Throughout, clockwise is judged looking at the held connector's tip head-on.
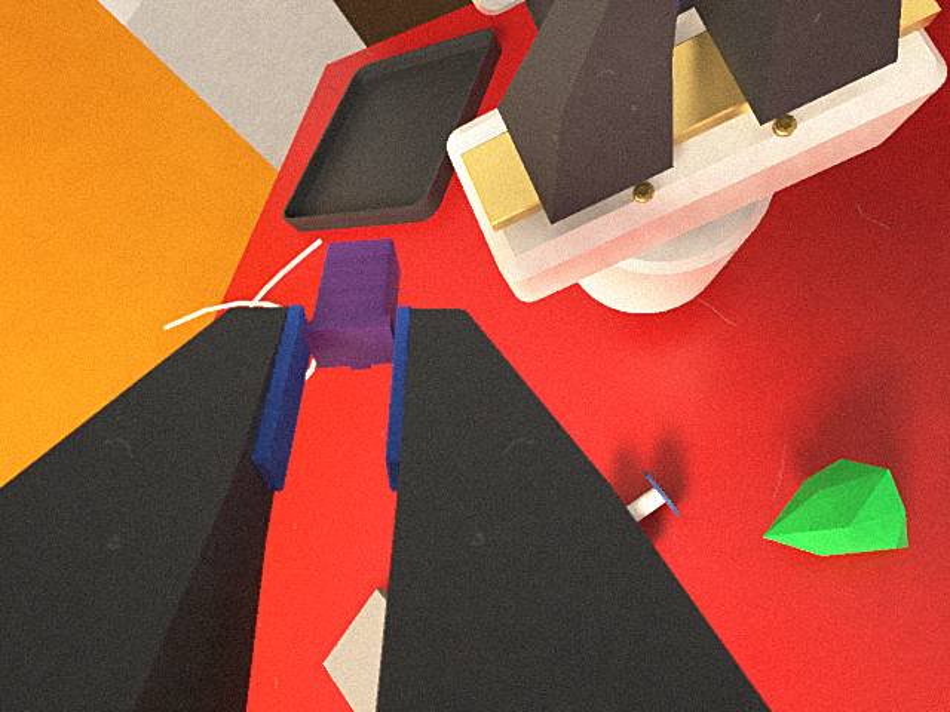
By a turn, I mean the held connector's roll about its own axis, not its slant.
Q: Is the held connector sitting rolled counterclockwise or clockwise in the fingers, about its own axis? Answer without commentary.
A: Clockwise

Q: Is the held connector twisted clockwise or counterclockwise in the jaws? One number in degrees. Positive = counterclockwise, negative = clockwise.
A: -7
